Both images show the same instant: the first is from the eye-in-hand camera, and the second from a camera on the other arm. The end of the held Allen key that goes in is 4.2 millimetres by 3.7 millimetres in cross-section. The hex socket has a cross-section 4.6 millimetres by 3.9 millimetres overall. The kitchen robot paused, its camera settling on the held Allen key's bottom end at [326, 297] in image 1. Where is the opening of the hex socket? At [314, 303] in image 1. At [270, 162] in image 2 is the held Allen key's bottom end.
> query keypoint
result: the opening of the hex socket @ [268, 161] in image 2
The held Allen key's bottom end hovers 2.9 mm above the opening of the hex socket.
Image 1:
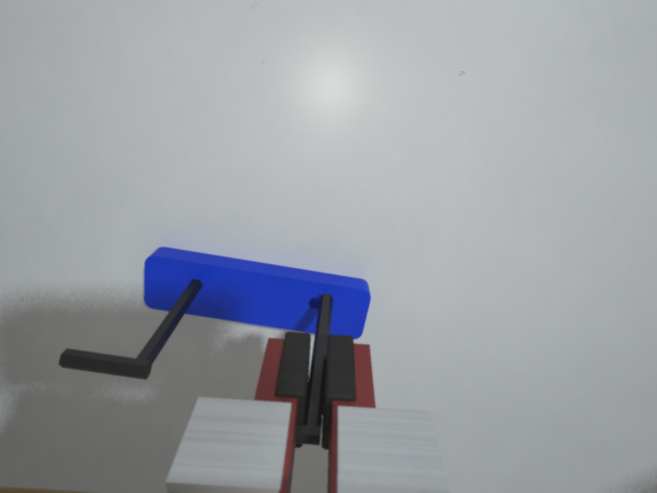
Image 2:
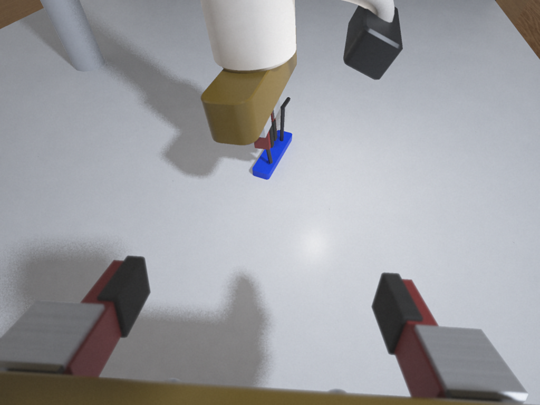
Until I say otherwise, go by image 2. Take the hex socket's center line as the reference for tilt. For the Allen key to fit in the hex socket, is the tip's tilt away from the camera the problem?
No
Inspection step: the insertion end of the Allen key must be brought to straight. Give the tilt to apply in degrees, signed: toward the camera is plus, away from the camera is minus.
-6°
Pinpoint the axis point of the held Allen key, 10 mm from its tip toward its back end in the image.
[269, 154]
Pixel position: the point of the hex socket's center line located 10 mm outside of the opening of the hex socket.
[268, 154]
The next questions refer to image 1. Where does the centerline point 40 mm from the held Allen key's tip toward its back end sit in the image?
[314, 407]
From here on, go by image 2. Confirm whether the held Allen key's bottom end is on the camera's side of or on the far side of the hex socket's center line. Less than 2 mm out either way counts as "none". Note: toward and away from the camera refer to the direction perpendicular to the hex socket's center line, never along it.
Camera's side
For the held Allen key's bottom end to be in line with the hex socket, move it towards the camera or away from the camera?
Away
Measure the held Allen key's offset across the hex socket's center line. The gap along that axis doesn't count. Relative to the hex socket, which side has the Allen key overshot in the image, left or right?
Right
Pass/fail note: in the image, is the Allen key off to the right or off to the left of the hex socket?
Off to the right
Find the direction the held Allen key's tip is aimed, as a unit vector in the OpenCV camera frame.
[0.18, 0.70, 0.69]
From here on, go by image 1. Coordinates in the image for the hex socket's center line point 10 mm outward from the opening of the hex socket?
[313, 319]
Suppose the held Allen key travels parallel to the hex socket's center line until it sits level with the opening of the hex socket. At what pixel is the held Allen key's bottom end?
[326, 293]
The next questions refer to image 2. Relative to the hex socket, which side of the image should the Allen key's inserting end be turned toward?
Left
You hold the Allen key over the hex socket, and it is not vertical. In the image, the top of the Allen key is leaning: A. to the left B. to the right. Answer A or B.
A
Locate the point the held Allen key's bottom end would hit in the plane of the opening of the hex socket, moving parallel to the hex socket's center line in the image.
[270, 164]
